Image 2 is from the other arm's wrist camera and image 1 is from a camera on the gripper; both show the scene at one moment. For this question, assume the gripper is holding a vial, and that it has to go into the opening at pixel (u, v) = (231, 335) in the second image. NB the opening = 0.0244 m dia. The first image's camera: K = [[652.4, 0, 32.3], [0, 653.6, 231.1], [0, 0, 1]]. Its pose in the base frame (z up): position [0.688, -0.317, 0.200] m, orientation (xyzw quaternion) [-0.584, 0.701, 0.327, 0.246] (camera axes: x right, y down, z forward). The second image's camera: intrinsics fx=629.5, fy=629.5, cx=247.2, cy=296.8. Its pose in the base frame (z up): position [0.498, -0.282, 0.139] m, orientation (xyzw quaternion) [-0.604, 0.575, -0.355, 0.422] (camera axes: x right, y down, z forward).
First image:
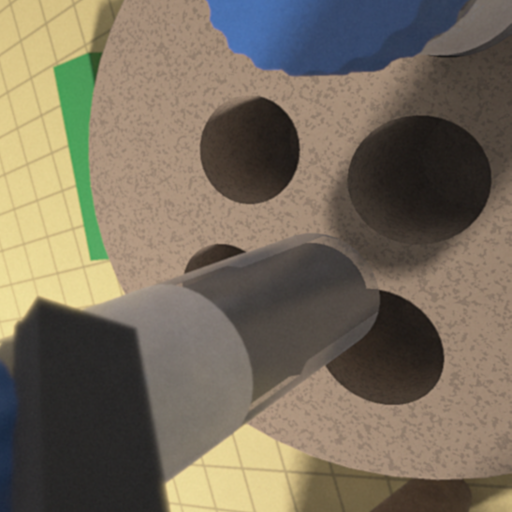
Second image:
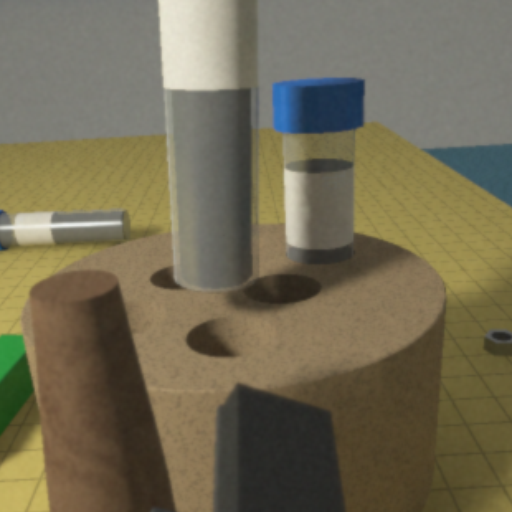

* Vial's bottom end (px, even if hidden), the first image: [317, 290]
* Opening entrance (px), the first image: [376, 346]
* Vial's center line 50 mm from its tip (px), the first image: [180, 362]
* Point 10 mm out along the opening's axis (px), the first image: [356, 361]
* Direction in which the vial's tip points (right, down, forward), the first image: [0.70, -0.14, 0.70]
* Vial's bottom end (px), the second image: [216, 279]
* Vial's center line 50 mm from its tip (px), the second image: [211, 92]
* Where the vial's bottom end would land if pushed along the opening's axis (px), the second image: [219, 313]
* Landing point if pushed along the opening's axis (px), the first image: [338, 279]

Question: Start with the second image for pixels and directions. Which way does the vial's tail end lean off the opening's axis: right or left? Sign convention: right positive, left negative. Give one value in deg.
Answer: +3

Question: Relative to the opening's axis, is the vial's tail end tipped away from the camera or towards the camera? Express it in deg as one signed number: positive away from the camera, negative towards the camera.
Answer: +1

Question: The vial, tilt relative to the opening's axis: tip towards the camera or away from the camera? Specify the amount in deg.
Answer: Towards, 1°

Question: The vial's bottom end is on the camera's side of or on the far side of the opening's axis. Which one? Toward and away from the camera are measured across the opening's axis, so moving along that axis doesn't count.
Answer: Far side

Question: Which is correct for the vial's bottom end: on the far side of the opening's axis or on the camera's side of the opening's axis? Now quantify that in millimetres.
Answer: Far side, 15 mm
